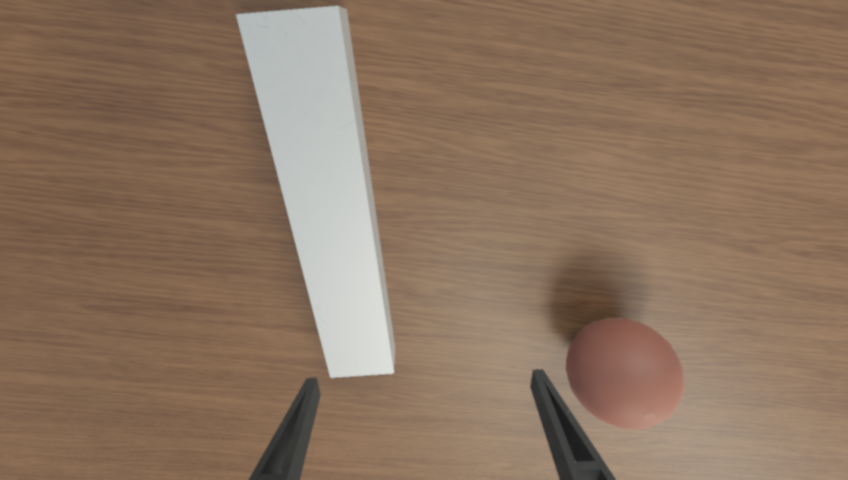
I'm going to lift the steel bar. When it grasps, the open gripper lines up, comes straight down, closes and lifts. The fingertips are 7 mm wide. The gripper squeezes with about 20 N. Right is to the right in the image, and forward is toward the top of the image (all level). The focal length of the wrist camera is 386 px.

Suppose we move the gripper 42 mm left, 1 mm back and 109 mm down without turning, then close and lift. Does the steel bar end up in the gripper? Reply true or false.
true

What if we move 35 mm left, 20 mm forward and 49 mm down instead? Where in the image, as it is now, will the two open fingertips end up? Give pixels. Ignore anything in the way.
[245, 245] and [410, 239]

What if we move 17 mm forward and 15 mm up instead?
[295, 387] and [558, 377]
